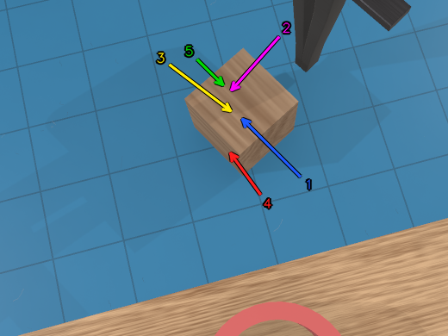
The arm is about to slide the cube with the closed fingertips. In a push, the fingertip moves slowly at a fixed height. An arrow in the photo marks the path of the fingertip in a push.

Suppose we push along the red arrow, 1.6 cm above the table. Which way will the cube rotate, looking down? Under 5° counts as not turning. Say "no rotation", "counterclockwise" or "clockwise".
clockwise
